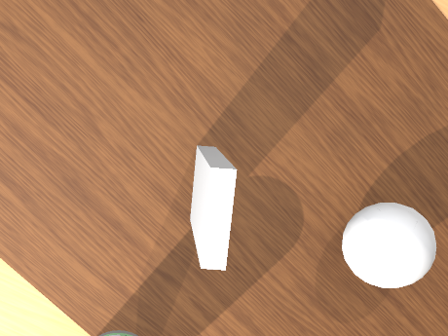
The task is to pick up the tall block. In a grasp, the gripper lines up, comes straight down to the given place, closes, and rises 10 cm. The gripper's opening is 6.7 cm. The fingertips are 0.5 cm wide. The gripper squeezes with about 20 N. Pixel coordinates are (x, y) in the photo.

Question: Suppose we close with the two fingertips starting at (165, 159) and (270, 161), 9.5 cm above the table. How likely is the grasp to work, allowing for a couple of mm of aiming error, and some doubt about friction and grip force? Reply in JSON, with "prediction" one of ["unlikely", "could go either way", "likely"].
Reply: {"prediction": "could go either way"}
